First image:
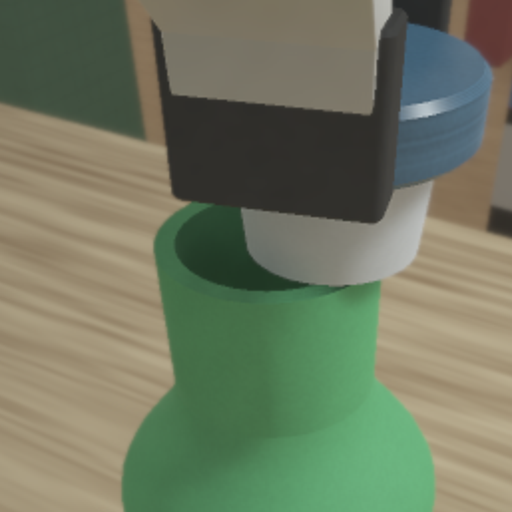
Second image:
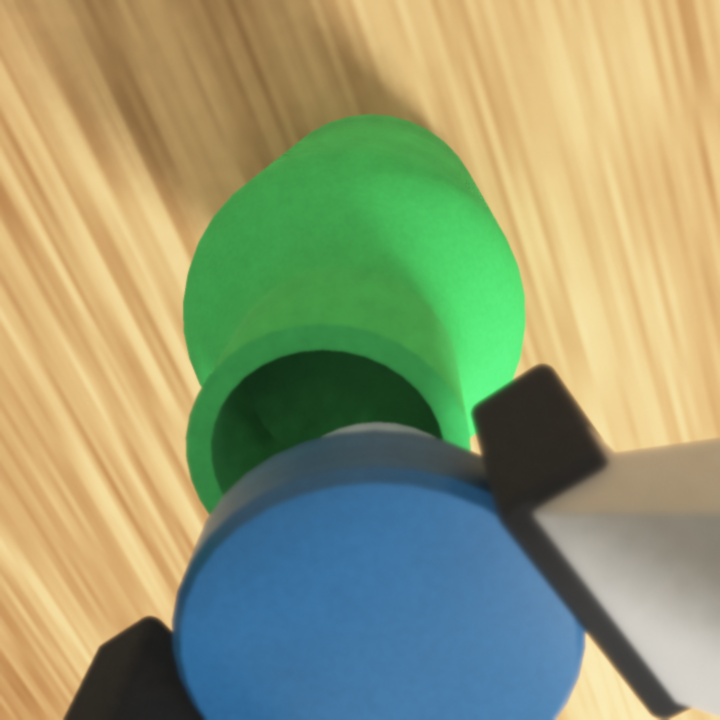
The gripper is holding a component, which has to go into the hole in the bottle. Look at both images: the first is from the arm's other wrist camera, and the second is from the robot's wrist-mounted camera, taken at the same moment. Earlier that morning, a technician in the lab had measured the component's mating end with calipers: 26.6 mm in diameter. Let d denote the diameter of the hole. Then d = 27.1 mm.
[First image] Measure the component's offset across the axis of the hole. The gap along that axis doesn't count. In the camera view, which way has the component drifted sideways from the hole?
To the right

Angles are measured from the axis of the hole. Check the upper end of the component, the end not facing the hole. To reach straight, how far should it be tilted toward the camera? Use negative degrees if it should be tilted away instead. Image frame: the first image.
2°

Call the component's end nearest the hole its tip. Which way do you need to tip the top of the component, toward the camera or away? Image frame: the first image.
toward

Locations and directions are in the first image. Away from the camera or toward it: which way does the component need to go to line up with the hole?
away

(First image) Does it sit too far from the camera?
No.
